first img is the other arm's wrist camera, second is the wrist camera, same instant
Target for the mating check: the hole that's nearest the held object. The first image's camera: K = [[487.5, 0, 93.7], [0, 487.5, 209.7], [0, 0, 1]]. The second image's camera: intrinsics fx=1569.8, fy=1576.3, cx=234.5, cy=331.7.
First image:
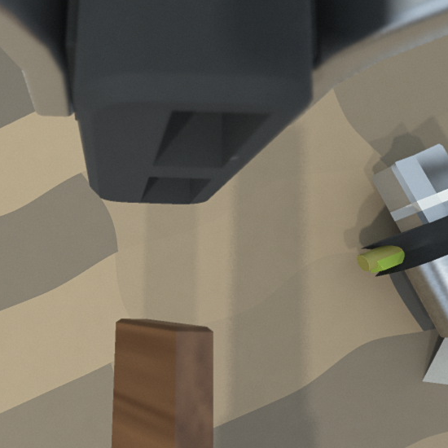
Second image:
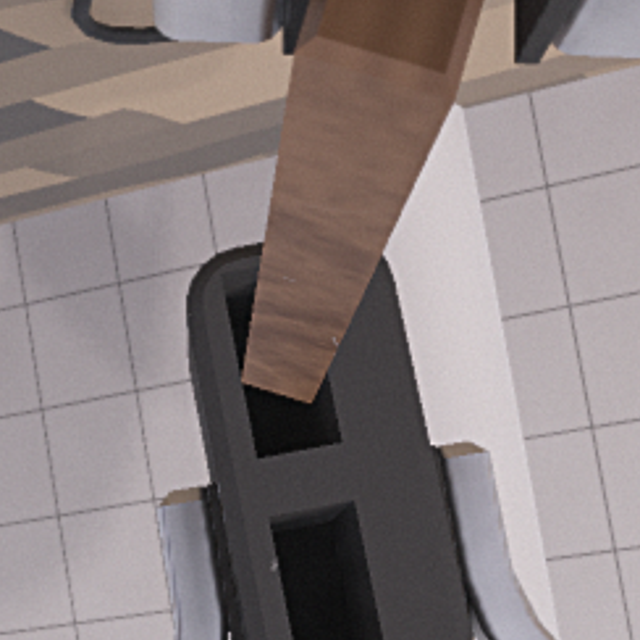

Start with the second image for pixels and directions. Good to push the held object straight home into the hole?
No. Turn the held object 28.1 degrees anticlockwise, as seen from its back end. Shift the held object 1.3 mm to the left and 1.6 mm toward the bottom of the picture. Then push it straight in.
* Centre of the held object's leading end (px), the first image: [160, 322]
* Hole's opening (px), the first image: [171, 191]
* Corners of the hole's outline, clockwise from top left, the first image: [148, 176], [212, 178], [189, 203], [140, 201]
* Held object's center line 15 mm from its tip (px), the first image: [159, 401]
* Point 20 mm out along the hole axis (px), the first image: [170, 290]
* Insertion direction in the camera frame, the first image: [0.04, -0.99, 0.16]
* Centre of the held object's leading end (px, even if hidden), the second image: [303, 303]
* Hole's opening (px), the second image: [280, 357]
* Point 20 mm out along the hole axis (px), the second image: [289, 327]
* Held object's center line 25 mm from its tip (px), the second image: [319, 251]
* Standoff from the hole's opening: 26.4 mm
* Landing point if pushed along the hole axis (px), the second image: [290, 345]
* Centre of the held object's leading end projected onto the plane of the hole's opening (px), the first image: [163, 192]

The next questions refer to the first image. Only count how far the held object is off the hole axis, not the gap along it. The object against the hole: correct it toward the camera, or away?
toward the camera

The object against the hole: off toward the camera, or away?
away

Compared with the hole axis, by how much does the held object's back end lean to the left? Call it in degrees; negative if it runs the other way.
0.0

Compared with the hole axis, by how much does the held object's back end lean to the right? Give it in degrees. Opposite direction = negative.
0.0
